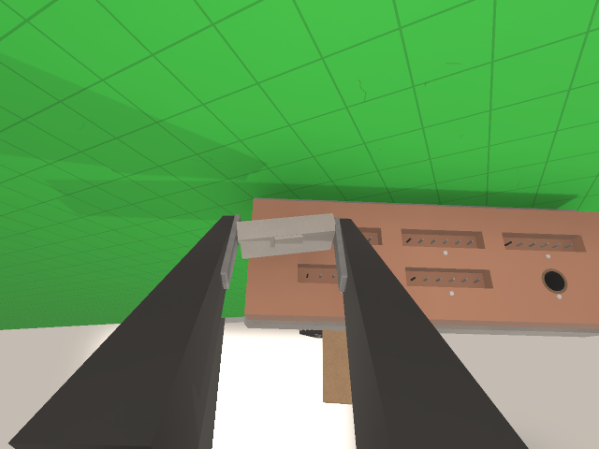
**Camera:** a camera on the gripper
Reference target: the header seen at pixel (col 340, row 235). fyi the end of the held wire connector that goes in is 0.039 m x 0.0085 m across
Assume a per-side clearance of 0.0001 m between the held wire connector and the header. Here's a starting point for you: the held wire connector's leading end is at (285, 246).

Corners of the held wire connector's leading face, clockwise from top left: (241, 242), (326, 234), (330, 250), (242, 259)
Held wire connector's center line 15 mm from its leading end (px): (287, 226)
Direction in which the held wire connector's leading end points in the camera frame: [-0.06, 0.58, 0.81]
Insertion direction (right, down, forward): [-0.04, 0.38, 0.92]
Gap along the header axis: 4.7 mm
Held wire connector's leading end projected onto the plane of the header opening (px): (285, 249)
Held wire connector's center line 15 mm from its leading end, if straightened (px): (286, 234)

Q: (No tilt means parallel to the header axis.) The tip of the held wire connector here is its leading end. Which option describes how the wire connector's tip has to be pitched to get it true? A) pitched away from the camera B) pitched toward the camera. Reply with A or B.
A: A

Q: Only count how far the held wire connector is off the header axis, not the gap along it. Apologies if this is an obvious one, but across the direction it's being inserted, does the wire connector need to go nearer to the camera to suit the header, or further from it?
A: further

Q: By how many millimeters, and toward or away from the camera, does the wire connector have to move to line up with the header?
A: 13.6 mm away from the camera.

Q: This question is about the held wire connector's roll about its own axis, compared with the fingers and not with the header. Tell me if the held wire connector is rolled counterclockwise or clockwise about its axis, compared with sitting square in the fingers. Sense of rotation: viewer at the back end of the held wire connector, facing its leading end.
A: Counterclockwise

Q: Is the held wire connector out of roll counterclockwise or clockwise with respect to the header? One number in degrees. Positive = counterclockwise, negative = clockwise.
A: 10
